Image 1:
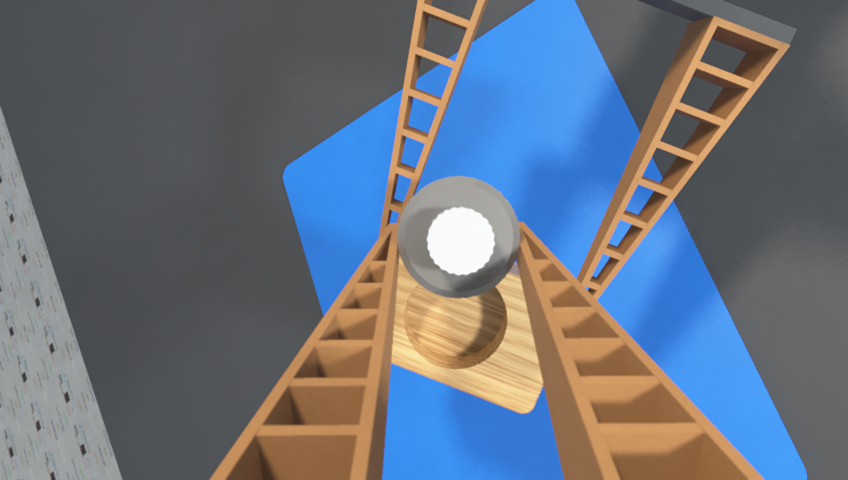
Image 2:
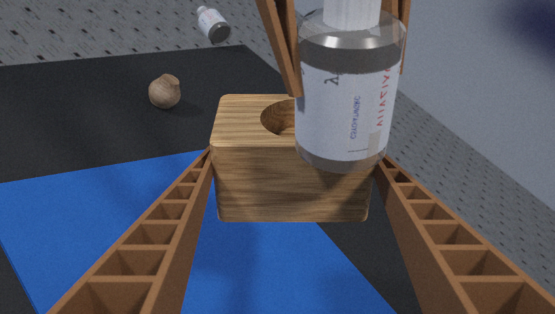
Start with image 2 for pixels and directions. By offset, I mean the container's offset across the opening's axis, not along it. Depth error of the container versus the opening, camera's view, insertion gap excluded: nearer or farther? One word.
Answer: nearer
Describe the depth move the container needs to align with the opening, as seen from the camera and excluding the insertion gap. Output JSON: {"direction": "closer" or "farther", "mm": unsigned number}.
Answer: {"direction": "farther", "mm": 26.9}
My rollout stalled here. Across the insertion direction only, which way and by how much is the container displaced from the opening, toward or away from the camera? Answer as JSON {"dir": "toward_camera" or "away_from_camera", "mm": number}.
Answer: {"dir": "toward_camera", "mm": 26.9}
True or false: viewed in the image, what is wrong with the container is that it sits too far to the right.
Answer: True
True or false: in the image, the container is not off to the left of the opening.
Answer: True
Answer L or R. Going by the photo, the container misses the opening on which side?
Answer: R
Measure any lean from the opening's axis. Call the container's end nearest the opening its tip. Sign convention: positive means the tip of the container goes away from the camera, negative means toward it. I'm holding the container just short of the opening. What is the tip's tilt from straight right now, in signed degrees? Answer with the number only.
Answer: 3
